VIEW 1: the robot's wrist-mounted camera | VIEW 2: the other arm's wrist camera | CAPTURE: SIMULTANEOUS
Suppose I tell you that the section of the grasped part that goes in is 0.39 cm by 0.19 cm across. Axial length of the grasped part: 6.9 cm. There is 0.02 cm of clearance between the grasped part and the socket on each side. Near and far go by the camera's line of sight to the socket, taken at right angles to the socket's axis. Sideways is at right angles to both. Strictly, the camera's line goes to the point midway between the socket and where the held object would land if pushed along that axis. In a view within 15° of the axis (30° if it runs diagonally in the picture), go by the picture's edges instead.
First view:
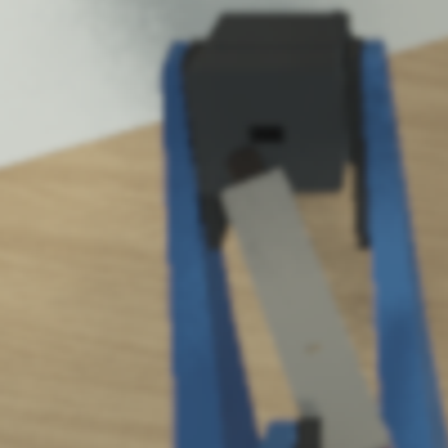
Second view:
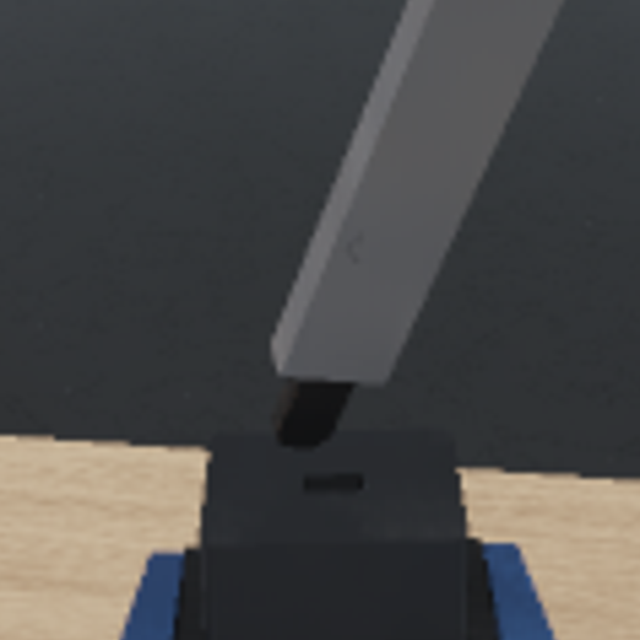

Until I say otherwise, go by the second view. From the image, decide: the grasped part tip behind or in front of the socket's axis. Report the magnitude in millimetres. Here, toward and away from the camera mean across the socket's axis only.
In front, 0.7 mm
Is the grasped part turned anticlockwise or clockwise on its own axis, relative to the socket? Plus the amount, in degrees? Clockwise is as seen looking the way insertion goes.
Hard to tell from this view: probably between 2 degrees anticlockwise and 35 degrees anticlockwise. A closer look or another angle would help.
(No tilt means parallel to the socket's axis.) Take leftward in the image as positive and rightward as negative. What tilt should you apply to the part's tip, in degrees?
-19°
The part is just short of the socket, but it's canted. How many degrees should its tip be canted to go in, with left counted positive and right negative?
-19°
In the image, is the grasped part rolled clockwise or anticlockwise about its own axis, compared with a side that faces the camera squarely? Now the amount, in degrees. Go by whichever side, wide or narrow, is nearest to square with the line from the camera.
Can't tell exactly from this view: somewhere between 17 degrees anticlockwise and 60 degrees anticlockwise. A closer look or another angle would help.
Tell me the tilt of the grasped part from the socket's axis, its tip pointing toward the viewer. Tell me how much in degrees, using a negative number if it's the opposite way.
-16
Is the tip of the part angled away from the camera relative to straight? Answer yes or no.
yes
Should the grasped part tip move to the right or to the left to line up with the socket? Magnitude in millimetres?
Right, 2.4 mm
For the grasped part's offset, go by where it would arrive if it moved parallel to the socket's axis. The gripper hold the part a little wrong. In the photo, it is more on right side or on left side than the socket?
Left side
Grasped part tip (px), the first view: (241, 152)
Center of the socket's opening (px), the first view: (265, 134)
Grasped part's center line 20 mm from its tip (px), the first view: (283, 266)
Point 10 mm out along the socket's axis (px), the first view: (254, 168)
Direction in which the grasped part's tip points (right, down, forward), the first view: [-0.32, -0.69, 0.65]
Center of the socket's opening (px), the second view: (332, 482)
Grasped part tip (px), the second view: (294, 441)
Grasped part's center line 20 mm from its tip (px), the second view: (398, 201)
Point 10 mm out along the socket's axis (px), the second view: (329, 348)
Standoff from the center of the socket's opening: 3.7 mm
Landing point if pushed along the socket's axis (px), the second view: (296, 489)
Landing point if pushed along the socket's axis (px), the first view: (245, 140)
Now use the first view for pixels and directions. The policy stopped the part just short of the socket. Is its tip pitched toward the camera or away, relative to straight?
Its tip is pitched toward the camera.
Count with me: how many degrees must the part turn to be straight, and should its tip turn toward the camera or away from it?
6 degrees, away from the camera.
